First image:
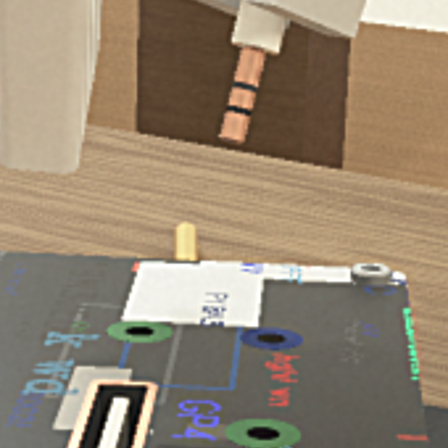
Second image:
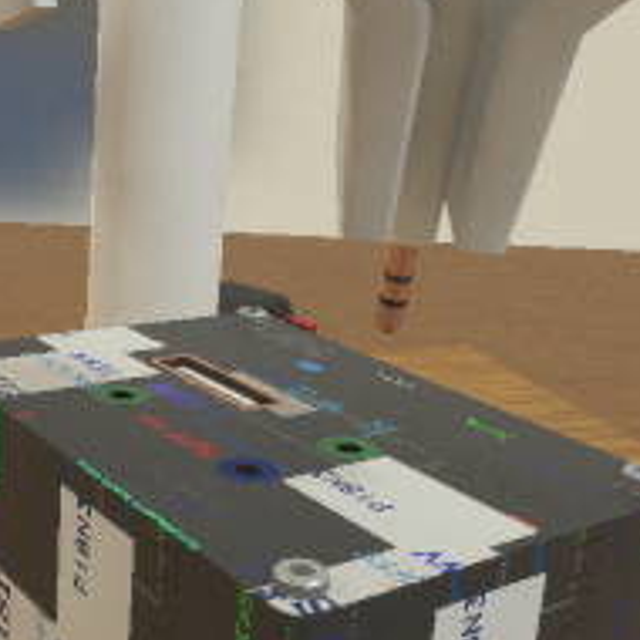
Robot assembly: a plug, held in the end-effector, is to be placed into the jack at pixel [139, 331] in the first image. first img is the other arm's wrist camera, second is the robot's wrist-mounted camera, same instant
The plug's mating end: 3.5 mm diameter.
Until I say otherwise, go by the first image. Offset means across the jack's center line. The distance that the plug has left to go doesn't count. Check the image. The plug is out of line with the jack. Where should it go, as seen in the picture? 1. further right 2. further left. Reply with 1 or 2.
2
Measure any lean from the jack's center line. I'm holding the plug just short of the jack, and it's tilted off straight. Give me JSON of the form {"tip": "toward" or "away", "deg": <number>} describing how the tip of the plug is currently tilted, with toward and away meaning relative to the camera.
{"tip": "toward", "deg": 16.3}
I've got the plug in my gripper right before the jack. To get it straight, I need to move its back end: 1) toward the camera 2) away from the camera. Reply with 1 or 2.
1
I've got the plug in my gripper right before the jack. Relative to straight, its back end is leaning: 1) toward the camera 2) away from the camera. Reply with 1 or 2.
2
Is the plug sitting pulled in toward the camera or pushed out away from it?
Pushed out away from the camera, 15.3 mm.
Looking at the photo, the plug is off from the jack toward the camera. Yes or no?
No
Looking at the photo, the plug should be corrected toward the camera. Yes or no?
Yes
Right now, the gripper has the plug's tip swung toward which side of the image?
Left
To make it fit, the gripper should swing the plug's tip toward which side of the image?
Right
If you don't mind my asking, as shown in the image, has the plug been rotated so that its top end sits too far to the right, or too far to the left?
Its top end sits 12.1° too far to the right.
